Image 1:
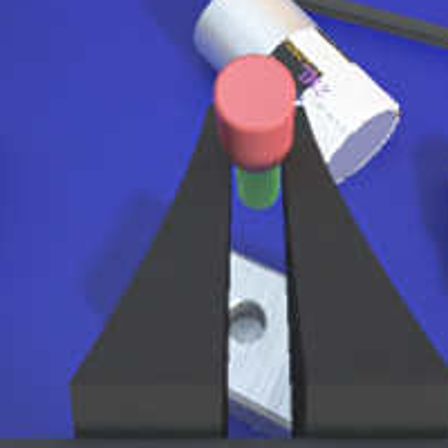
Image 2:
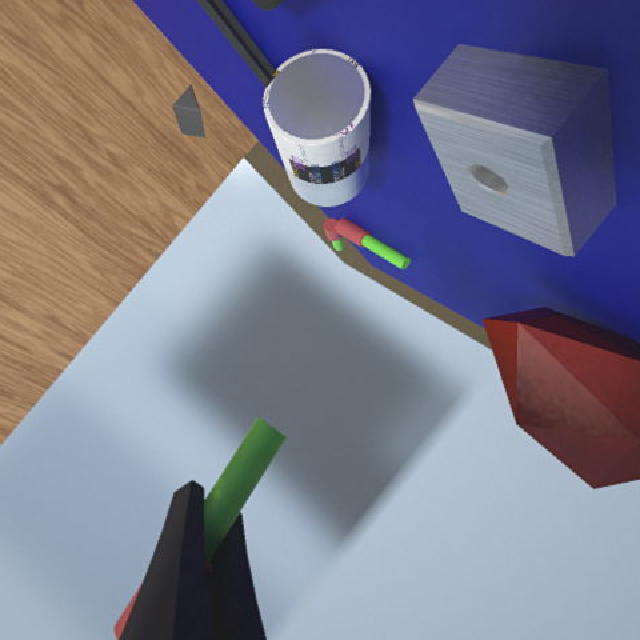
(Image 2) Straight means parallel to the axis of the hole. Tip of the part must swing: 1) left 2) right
2
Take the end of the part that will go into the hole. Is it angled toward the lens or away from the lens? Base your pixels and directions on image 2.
Away from the lens
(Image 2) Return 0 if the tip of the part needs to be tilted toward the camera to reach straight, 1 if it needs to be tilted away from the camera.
0
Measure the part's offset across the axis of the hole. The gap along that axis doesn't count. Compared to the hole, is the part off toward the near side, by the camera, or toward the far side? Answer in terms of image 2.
Toward the near side, 2.0 mm.
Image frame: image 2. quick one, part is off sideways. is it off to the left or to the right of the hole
to the left
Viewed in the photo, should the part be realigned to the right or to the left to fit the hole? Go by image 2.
Right
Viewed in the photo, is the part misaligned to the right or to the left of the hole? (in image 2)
Left
